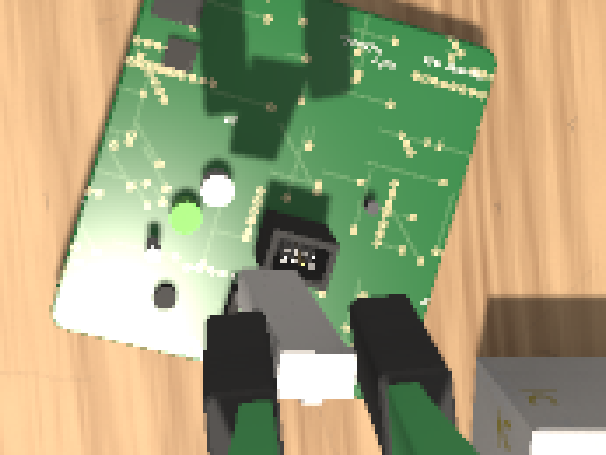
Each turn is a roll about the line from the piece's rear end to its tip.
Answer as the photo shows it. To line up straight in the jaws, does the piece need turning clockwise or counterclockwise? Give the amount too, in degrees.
14 degrees counterclockwise
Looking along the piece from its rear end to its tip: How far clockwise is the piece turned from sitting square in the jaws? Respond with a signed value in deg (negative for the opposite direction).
14
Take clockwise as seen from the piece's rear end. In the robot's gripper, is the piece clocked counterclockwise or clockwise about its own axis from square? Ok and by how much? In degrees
14 degrees clockwise
